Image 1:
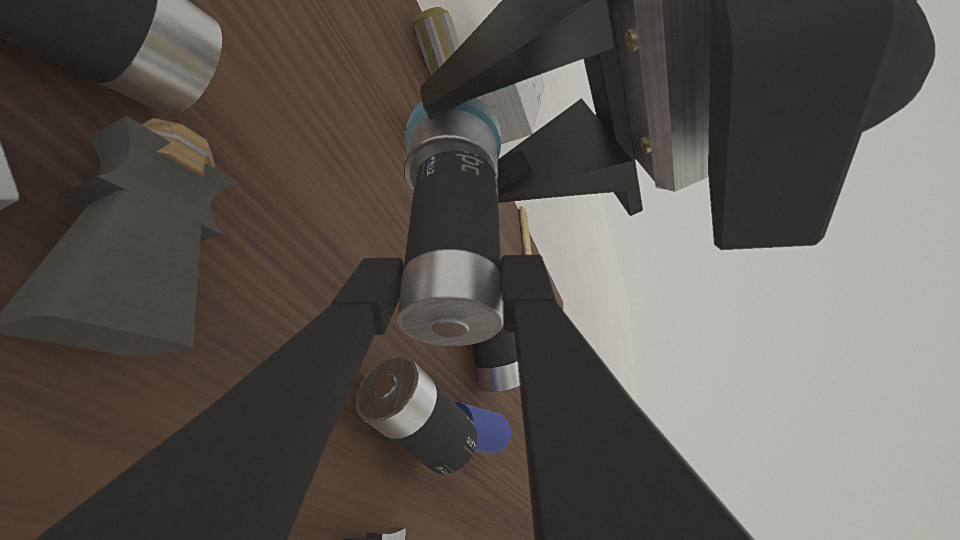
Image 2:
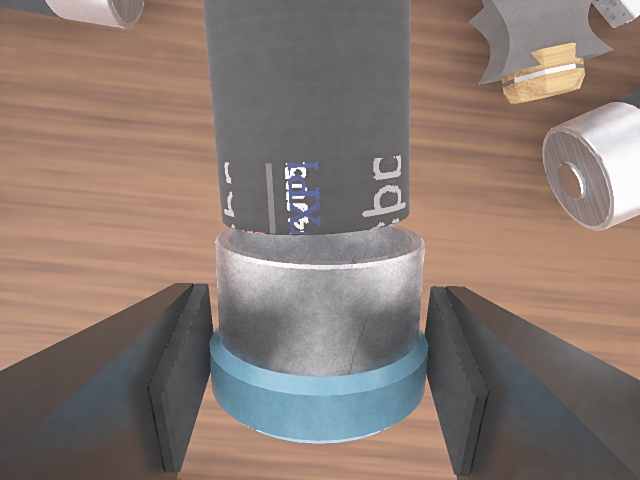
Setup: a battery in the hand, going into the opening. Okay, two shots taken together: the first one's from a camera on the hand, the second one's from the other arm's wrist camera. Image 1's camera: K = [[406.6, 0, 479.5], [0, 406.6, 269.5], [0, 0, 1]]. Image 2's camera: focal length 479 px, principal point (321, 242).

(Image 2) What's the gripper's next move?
Tilt the battery's back end 3° to the right, pivoting on its tip. Shift the battery 0.6 mm to the right and 1.9 mm further from the camera. Then push it straight in.
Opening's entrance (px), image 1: (450, 176)
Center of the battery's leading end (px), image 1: (456, 183)
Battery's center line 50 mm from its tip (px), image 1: (450, 325)
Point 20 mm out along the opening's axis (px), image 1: (447, 221)
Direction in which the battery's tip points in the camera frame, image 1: [0.00, -0.82, 0.57]
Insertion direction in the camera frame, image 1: [0.00, -0.79, 0.61]
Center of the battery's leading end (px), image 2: (315, 216)
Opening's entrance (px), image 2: (320, 235)
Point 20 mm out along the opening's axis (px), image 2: (321, 92)
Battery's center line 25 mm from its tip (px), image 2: (307, 26)
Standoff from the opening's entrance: 3.2 mm
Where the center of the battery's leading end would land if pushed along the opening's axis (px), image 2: (315, 238)
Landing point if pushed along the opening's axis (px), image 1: (457, 176)
